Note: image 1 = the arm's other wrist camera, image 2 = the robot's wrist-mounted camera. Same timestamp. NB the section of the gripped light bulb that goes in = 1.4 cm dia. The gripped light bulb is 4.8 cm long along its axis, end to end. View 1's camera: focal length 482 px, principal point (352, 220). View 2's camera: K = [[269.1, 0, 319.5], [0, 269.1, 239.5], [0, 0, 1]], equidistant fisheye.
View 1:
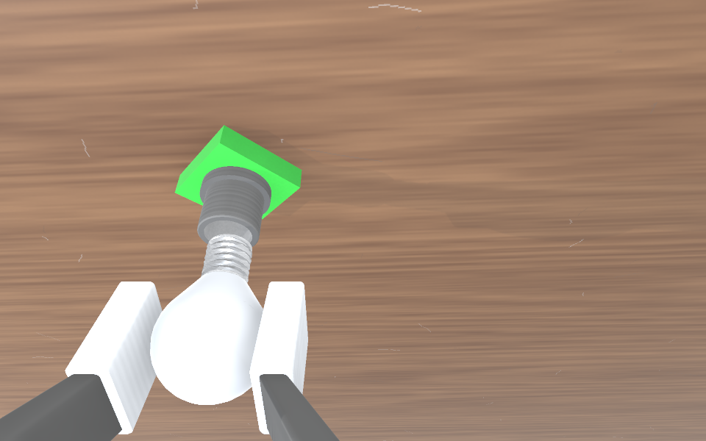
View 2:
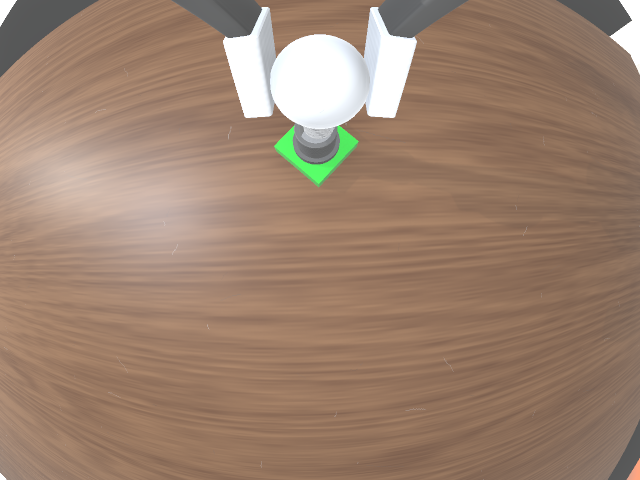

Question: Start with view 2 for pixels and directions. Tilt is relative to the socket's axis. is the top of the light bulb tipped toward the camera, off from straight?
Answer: no
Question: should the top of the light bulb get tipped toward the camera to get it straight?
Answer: yes
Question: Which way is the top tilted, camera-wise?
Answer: Away from the camera.
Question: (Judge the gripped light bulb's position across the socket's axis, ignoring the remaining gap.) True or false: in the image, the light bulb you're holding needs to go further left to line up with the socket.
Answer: True
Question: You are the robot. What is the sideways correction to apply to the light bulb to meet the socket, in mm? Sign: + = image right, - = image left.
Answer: -1 mm
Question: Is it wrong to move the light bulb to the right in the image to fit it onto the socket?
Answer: Yes
